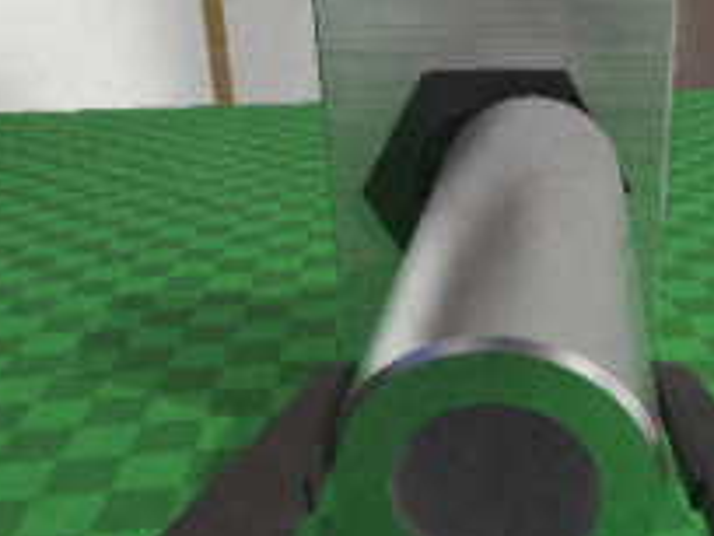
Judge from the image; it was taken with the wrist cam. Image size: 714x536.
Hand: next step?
Swing the gripped pipe's tail end 3.7° to the right and 3.1° toward the top of the picture, pivoting on its tip. Move the gripped pipe 8 mm to the left and 5 mm toward the bottom of the picture. Then guide it straight in.
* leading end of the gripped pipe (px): [531, 186]
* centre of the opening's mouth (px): [496, 191]
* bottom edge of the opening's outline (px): [496, 270]
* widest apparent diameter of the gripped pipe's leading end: 177 px
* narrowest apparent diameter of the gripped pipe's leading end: 170 px
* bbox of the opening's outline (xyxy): [412, 106, 579, 269]
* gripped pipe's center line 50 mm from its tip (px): [520, 281]
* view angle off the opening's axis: 15.2°
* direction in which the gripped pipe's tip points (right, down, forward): [0.06, -0.45, 0.89]
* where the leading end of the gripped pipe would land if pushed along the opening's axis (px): [529, 170]
